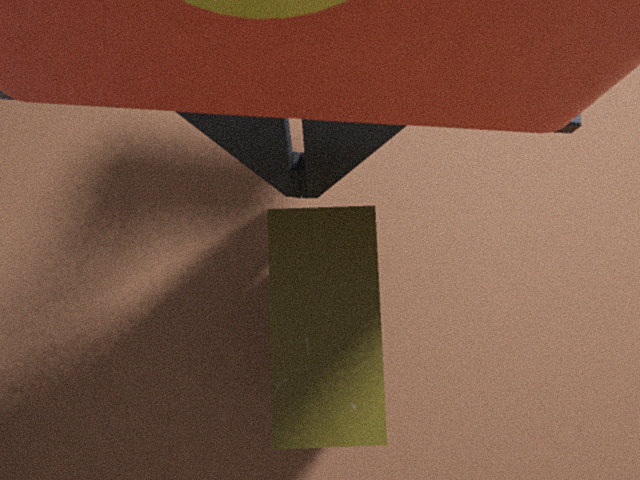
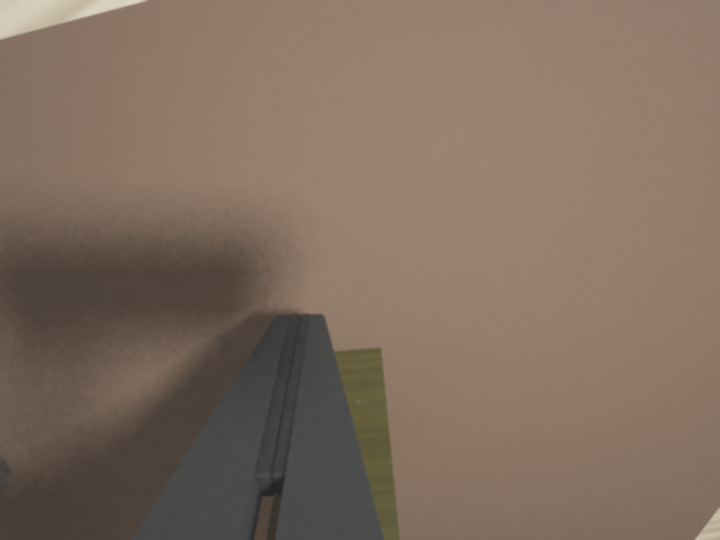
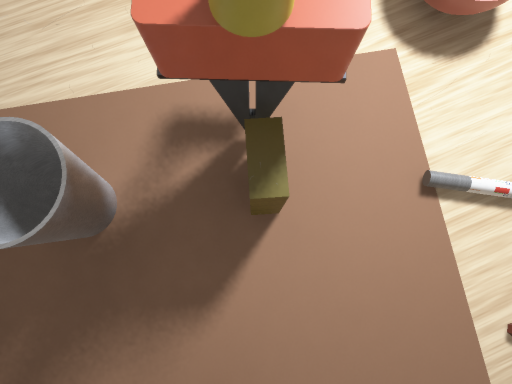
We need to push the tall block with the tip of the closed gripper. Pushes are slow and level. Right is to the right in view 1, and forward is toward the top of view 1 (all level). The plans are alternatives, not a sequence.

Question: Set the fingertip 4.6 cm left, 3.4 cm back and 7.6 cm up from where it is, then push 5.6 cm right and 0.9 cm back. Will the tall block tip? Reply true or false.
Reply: true

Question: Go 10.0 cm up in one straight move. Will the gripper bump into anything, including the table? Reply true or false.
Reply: false

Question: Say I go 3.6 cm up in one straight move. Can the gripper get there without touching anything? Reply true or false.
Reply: true
